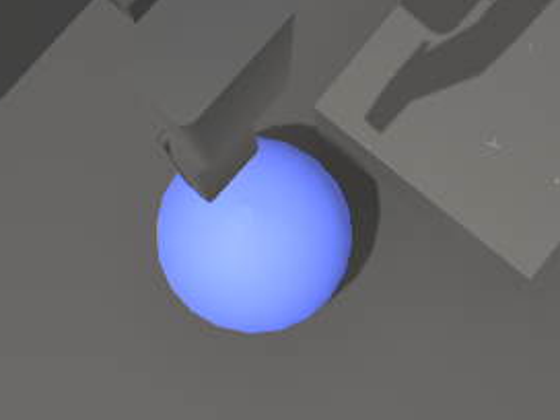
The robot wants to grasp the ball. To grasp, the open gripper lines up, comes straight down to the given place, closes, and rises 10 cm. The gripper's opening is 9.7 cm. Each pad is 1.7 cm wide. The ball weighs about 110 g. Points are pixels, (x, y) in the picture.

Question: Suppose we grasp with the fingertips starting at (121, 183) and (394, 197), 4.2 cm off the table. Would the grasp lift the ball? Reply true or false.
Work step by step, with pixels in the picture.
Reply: Way in: clear.
The fingers overlap it by 2.7 cm from their tips.
Width at the pads: 6.5 cm
Once gripped, the pads press on it about 15° from head-on.
Weight: about 110 g
Center of mass: (254, 236), 1.5 cm horizontally from the middle of where it's gripped
The pads can hold that.
Answer: true
